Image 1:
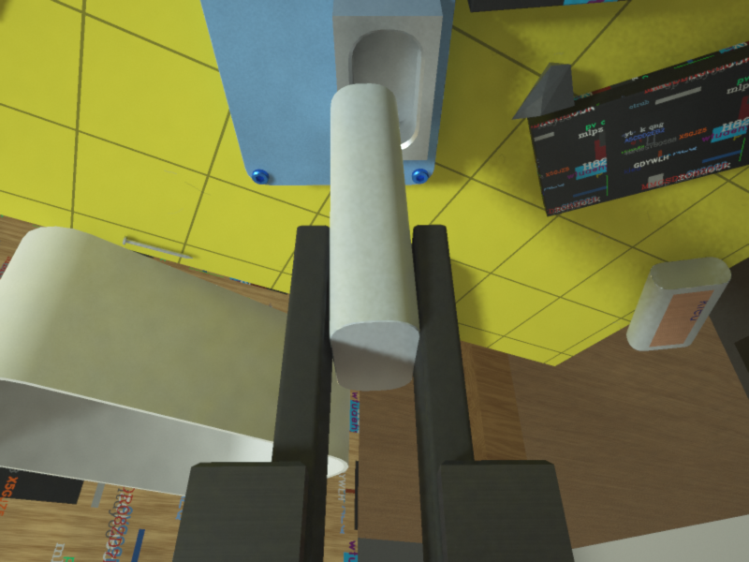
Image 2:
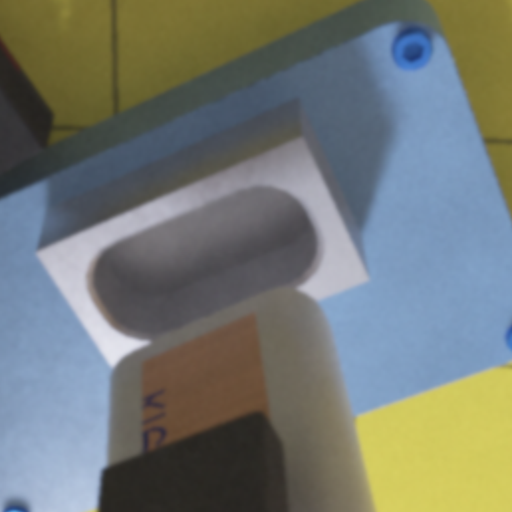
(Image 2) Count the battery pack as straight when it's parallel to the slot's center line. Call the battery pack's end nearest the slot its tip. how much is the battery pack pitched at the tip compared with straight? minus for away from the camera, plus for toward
-4°

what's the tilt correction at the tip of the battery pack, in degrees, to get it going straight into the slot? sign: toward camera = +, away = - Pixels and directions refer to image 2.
+4°

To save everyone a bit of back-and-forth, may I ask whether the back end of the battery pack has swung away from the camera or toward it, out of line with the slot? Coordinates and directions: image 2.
Toward

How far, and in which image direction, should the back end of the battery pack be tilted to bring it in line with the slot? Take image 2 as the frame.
3° to the left

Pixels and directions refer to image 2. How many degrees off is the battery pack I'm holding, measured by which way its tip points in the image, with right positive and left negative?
-3°

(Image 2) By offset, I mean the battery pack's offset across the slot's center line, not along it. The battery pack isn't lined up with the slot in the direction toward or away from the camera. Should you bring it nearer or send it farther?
Nearer

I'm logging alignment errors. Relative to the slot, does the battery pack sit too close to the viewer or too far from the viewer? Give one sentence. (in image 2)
It sits too far from the viewer.

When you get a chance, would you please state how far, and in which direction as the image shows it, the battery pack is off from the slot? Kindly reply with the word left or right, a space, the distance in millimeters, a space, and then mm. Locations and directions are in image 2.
right 3.1 mm

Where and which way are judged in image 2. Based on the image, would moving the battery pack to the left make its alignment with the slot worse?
No

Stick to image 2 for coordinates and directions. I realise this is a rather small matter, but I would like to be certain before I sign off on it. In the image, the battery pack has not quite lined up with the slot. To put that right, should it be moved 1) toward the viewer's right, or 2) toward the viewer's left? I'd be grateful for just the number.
2
